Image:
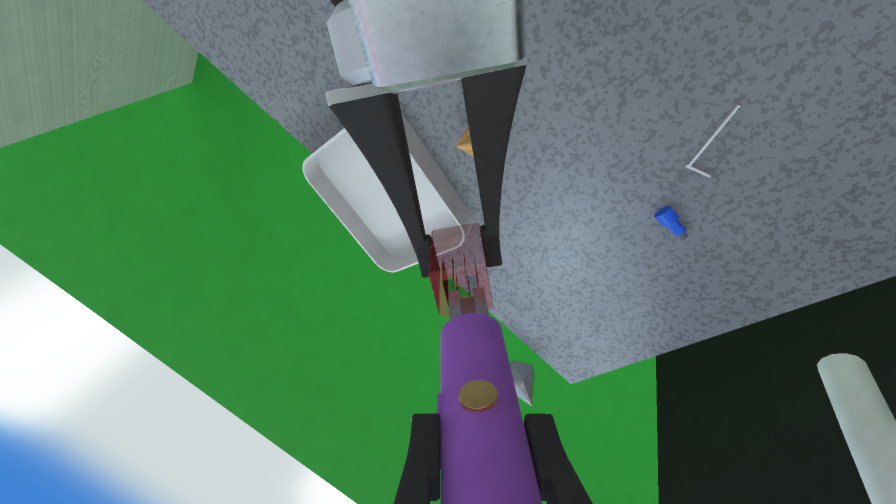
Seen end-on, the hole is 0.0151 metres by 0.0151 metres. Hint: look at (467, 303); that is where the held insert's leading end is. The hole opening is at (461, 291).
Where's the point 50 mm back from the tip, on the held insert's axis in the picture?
(477, 387)

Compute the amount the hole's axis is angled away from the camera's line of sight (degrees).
36°

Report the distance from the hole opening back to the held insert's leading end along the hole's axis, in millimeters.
8.6 mm

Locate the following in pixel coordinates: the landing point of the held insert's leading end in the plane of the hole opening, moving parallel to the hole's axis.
(466, 291)

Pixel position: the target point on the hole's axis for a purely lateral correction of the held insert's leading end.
(462, 303)

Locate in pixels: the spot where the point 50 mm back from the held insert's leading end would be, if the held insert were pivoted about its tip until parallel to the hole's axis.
(475, 398)

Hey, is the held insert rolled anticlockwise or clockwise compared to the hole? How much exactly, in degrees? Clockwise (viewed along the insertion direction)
Clockwise, 4°

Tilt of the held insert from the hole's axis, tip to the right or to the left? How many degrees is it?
Left, 1°

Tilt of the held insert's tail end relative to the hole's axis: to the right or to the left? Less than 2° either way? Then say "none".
none

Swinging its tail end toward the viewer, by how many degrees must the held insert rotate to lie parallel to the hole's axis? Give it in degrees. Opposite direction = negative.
-6

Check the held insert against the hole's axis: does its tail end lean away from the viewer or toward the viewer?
Toward

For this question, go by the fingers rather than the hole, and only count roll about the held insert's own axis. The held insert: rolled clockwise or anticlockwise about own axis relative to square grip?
Anticlockwise
